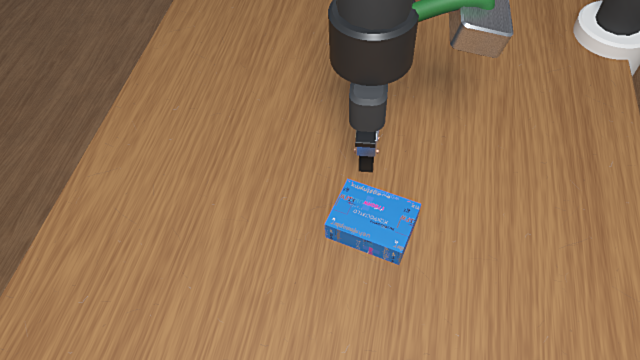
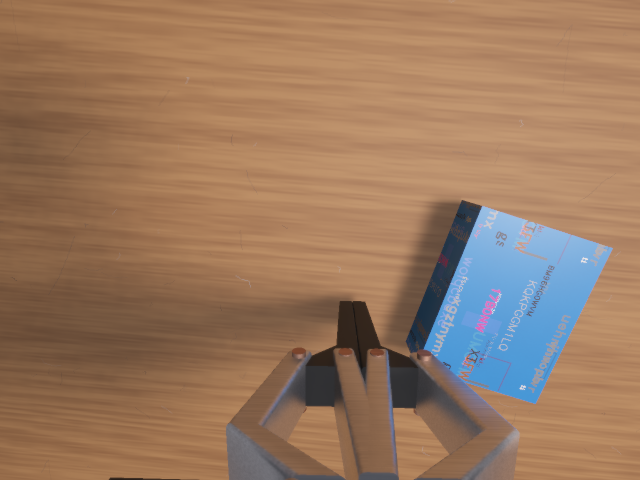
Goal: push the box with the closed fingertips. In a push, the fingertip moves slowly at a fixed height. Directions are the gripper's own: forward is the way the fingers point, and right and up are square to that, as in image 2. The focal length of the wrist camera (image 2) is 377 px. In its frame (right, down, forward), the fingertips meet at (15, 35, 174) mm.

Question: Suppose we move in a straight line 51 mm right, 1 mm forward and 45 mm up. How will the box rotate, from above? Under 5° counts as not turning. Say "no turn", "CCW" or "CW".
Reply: CW
